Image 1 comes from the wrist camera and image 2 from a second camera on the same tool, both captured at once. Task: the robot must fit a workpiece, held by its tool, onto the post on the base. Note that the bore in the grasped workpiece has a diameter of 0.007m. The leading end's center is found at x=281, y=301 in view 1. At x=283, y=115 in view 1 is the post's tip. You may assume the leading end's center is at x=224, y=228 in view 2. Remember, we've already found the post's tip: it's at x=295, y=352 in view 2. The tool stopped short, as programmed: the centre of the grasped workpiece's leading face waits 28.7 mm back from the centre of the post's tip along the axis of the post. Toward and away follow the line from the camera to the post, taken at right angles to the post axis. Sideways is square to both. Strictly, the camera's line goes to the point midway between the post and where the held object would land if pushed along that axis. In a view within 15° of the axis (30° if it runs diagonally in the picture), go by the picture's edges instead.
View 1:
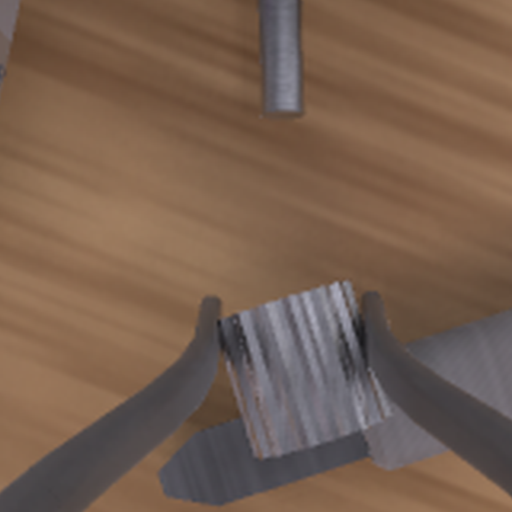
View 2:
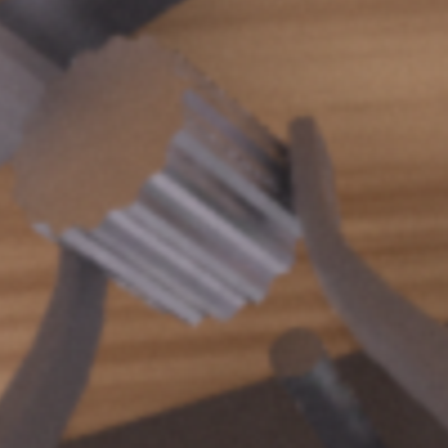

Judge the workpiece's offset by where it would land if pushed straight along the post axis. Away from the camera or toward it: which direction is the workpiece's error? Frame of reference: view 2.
Toward the camera.
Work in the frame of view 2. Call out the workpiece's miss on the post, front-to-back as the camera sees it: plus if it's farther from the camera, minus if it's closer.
-1.5 mm
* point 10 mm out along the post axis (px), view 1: x=285, y=180
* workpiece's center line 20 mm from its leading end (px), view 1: x=320, y=427
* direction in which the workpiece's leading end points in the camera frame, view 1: [-0.30, -0.95, 0.01]
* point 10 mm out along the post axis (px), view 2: x=268, y=310
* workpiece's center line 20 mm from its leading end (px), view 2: x=104, y=139
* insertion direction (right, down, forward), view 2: [0.36, 0.53, 0.77]
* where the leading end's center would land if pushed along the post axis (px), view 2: x=306, y=357
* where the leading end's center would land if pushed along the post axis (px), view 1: x=275, y=113
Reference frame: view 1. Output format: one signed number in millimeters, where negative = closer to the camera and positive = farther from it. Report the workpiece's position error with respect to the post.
-1.2
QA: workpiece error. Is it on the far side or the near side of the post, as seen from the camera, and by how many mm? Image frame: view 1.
Near side, 1.2 mm
